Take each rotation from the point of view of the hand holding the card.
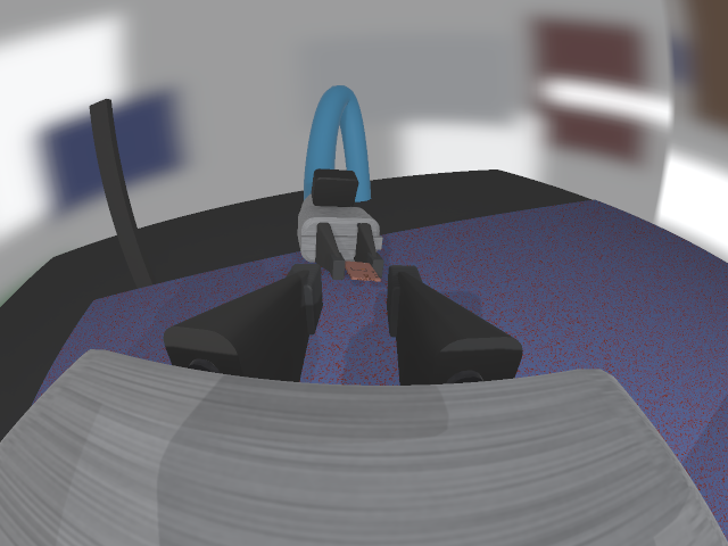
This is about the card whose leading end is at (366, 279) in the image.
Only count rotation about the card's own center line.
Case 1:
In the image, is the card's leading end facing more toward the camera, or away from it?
toward
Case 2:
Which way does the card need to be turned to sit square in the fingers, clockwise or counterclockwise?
clockwise
